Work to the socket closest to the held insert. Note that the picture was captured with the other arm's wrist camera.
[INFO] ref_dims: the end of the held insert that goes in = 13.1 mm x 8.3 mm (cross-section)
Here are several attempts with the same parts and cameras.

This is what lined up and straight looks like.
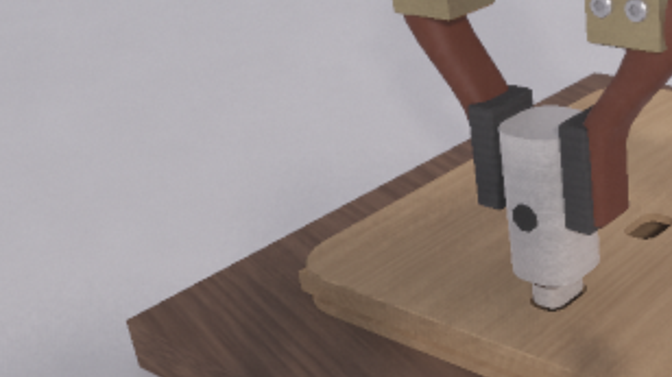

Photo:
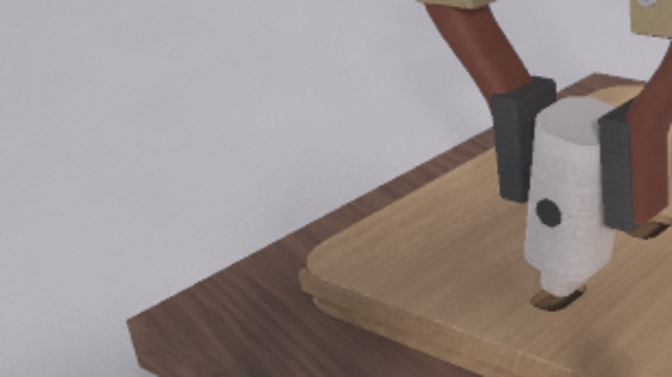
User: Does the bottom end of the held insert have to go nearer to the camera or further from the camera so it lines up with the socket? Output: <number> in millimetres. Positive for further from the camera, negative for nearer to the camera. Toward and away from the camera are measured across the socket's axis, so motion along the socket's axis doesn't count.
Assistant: 0
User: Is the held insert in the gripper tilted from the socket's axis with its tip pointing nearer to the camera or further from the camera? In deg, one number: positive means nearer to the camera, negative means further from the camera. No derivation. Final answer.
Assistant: -9
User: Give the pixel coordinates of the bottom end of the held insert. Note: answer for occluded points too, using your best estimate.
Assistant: (565, 280)
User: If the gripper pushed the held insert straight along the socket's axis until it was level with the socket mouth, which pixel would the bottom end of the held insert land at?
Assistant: (566, 294)
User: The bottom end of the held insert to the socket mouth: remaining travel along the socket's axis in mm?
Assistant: 4 mm

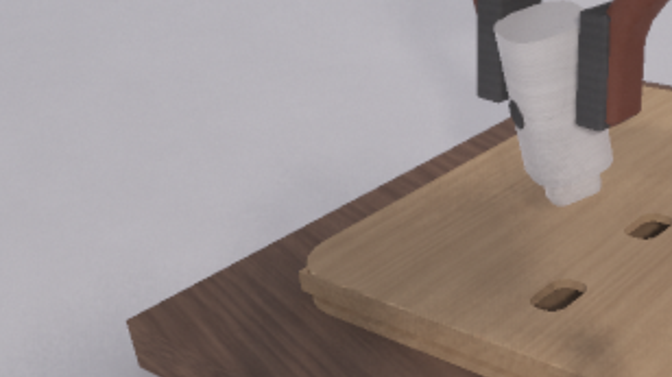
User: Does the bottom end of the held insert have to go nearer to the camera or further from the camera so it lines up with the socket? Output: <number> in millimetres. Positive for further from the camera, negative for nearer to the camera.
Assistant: -8
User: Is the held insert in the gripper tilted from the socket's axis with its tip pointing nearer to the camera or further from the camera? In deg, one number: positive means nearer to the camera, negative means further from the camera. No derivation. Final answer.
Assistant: -8
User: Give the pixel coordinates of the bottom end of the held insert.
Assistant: (574, 191)
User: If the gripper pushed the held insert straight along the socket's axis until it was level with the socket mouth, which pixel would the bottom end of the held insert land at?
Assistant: (580, 277)
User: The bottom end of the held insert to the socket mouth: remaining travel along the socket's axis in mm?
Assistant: 23 mm

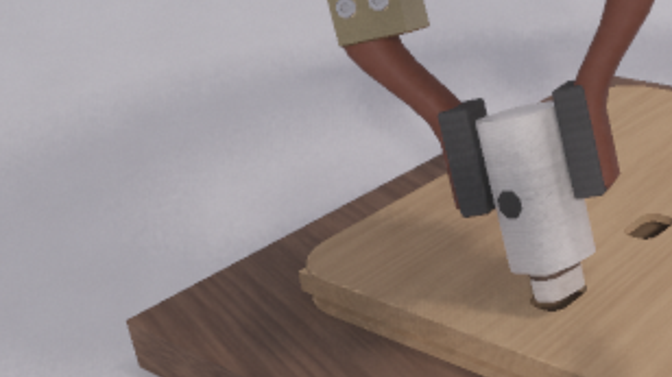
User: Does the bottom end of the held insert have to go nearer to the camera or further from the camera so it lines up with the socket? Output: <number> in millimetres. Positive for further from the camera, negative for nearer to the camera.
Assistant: 2
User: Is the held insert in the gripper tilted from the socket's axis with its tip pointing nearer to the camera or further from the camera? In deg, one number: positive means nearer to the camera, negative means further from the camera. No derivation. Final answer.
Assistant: 14
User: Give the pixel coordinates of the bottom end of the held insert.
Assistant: (560, 292)
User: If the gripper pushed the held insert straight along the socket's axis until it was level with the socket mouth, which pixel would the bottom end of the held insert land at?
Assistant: (560, 297)
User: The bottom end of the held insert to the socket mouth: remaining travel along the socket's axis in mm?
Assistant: 2 mm

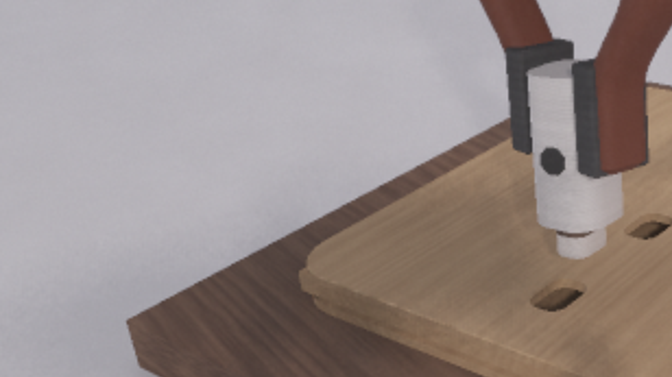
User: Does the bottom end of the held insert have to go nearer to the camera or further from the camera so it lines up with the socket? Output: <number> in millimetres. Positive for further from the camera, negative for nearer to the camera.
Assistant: -6
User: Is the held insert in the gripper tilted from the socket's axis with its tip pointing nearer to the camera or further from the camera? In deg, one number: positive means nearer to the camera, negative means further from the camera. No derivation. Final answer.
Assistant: 7
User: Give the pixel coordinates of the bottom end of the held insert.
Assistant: (582, 248)
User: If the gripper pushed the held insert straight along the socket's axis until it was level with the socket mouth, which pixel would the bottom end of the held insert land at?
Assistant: (584, 279)
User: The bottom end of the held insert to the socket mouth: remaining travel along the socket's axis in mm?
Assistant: 9 mm

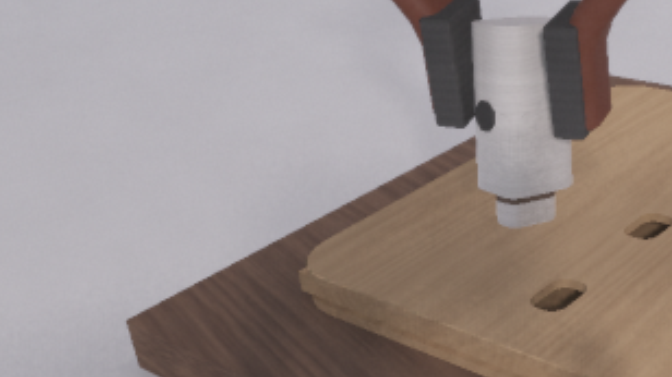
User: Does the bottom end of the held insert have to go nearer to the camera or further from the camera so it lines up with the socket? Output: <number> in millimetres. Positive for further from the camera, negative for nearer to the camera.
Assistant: 7
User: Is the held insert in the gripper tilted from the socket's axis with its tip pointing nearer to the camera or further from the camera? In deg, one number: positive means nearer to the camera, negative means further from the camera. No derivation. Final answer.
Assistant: 11
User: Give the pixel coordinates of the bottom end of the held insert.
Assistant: (526, 220)
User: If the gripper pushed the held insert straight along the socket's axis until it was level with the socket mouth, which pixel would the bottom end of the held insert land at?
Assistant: (534, 311)
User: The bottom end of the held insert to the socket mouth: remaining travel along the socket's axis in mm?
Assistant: 24 mm

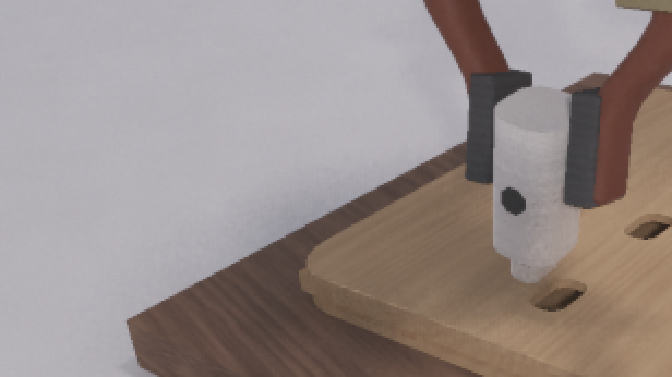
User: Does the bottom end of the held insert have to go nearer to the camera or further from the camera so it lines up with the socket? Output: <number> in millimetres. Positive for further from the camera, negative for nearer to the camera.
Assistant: -7
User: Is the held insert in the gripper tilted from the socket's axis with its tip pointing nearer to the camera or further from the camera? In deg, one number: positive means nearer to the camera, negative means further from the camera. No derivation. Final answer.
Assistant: -9
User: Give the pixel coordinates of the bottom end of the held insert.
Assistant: (534, 267)
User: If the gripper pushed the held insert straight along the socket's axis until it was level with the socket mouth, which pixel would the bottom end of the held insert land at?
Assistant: (536, 282)
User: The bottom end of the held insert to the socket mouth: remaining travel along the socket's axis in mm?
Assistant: 4 mm

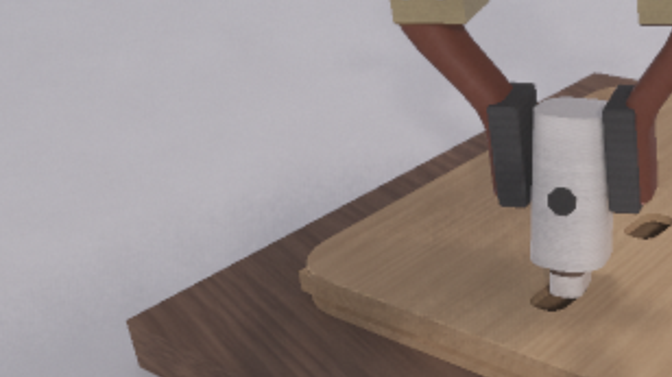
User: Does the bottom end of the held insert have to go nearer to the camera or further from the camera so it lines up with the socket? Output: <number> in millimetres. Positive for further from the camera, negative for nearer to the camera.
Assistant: -1
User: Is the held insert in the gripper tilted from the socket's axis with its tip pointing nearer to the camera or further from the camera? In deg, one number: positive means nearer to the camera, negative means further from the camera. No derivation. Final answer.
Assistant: 7
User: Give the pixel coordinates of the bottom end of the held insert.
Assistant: (570, 287)
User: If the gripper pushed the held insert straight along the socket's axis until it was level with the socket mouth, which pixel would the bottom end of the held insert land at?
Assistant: (570, 291)
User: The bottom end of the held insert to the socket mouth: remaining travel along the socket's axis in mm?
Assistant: 1 mm
